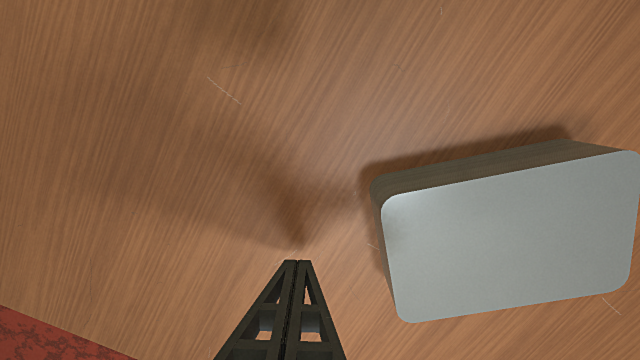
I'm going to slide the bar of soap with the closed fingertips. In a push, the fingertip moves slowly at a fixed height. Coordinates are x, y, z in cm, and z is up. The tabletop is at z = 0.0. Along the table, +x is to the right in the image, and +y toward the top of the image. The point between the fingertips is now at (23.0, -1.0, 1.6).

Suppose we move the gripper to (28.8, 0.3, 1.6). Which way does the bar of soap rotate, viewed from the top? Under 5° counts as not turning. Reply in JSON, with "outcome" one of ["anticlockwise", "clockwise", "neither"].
{"outcome": "neither"}

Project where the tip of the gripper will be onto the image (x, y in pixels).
(432, 242)

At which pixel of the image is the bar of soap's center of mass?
(488, 229)
